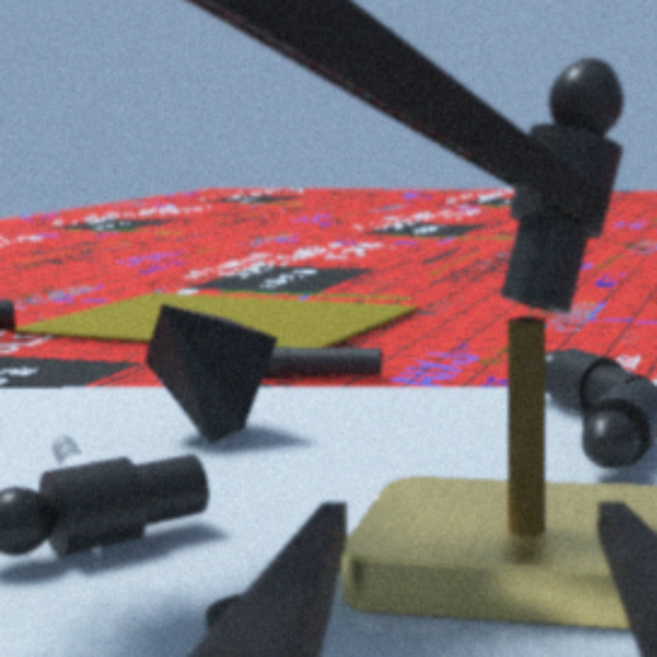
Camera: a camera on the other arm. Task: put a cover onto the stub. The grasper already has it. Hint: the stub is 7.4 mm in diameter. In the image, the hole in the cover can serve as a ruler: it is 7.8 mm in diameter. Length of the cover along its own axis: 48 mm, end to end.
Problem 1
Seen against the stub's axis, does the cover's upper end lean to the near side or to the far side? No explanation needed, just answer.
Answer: Far side
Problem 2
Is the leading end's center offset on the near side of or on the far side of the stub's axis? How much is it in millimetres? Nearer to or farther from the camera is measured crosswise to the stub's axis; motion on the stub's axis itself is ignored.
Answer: Unclear from this view: probably between 4.0 mm to the near side and 7.0 mm to the far side. I'd look again from closer, or from another side.
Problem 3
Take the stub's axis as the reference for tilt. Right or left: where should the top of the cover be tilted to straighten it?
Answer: left
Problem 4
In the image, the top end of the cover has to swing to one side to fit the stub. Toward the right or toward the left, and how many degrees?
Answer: Toward the left, 14°
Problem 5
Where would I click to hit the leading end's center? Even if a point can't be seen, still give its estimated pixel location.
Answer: [534, 305]
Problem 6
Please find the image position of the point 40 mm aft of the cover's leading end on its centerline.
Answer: [585, 103]
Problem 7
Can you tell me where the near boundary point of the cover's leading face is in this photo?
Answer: [537, 302]
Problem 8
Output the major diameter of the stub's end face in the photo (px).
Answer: 39 px
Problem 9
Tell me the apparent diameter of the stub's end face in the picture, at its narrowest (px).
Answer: 7 px
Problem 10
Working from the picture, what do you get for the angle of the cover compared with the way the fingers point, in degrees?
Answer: 73°
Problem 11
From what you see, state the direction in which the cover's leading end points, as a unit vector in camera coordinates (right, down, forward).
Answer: [-0.25, 0.97, -0.04]
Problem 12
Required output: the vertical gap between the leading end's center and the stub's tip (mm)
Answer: 2.4 mm
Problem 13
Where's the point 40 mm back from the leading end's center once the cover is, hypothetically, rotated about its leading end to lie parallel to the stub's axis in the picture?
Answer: [535, 90]
